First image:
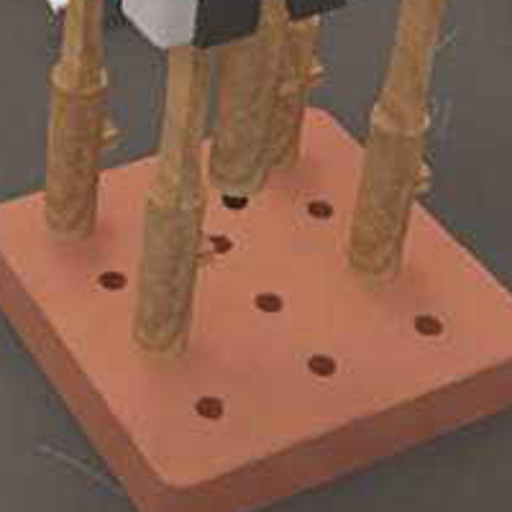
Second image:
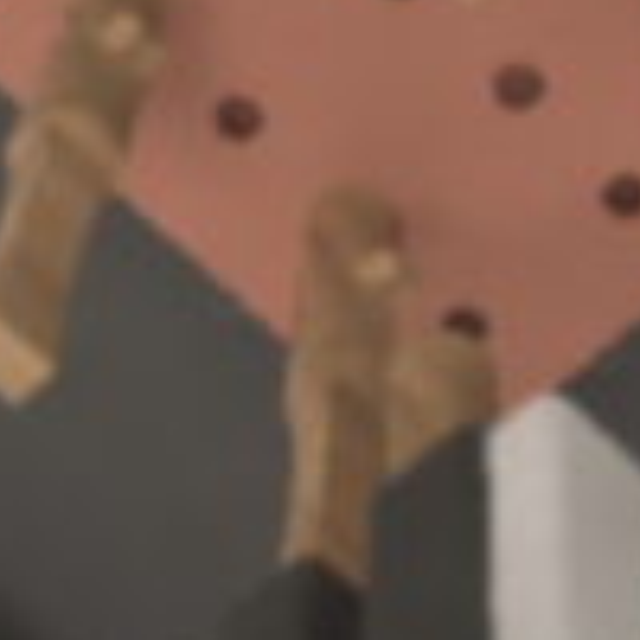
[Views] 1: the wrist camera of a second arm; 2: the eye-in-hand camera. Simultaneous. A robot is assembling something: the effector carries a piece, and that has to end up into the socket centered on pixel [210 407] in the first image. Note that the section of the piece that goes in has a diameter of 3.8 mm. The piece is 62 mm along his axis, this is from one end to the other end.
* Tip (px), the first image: (234, 201)
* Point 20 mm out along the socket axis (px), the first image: (224, 306)
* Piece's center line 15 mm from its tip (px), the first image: (244, 118)
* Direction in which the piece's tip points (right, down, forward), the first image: [-0.02, 0.84, 0.55]
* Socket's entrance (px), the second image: (464, 328)
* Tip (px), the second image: (443, 348)
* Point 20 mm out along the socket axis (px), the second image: (465, 450)
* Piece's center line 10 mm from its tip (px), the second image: (441, 418)
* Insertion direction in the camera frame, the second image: [0.05, -0.54, 0.84]
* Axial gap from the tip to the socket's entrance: 27 mm
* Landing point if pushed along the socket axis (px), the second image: (444, 191)
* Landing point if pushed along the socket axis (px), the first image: (216, 338)
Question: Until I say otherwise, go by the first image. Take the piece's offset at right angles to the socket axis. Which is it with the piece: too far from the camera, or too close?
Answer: Too far from the camera, 14 mm.
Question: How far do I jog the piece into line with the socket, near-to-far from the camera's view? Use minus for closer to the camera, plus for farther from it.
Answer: -14 mm
